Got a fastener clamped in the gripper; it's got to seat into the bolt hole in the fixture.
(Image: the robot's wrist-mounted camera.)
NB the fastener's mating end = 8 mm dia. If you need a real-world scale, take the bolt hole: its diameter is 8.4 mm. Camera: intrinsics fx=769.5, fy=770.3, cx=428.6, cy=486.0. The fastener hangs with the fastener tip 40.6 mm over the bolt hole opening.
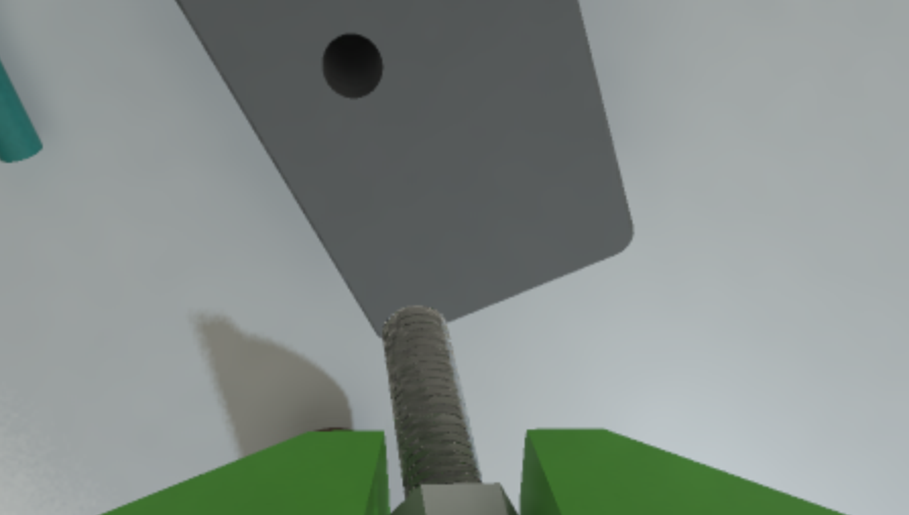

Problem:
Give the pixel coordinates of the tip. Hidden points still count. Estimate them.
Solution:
[414, 330]
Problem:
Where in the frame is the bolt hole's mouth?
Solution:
[352, 66]
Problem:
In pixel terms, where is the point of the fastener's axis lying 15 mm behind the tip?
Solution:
[431, 423]
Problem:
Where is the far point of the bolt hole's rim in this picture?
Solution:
[356, 98]
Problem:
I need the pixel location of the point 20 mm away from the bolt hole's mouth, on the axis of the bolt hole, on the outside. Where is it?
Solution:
[356, 130]
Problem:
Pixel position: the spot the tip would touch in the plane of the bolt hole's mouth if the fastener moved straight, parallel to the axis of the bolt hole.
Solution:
[394, 168]
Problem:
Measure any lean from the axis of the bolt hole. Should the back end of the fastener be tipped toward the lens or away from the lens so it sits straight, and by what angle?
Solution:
Toward the lens, 4°
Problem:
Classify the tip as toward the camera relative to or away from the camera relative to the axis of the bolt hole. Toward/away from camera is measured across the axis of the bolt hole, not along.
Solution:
Away
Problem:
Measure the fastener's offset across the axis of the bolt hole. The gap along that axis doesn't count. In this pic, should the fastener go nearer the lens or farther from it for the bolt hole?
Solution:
Nearer
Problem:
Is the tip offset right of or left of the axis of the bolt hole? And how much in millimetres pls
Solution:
Right, 4.6 mm
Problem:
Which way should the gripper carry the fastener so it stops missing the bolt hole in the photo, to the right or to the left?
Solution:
It should carry it to the left.
